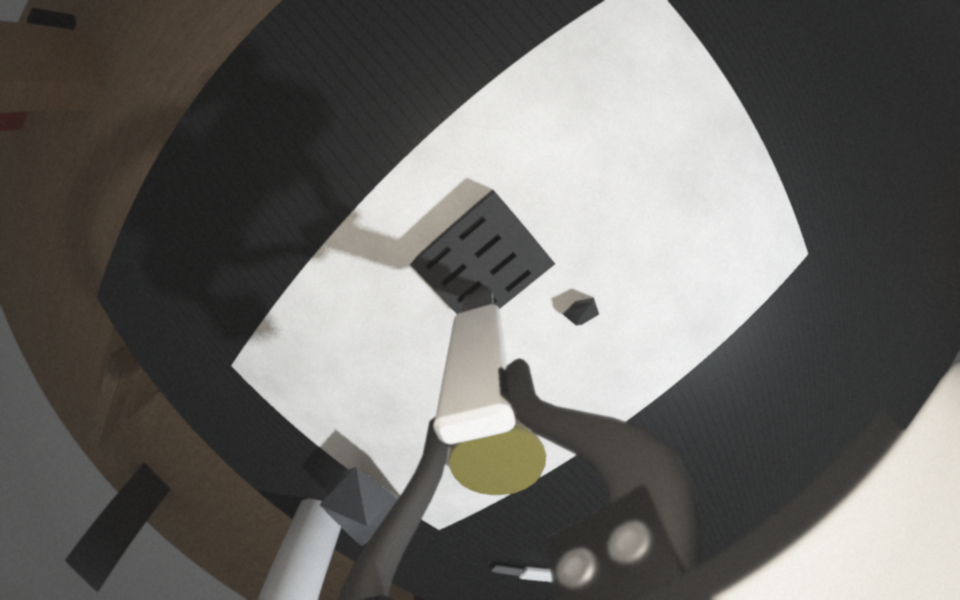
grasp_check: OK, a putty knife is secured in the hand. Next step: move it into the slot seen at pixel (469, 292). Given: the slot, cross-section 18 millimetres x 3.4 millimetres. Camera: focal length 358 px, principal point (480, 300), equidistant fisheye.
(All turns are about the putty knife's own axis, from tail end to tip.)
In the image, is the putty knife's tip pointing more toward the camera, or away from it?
Away
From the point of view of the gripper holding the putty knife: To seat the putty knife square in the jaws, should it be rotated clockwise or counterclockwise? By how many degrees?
24° counterclockwise
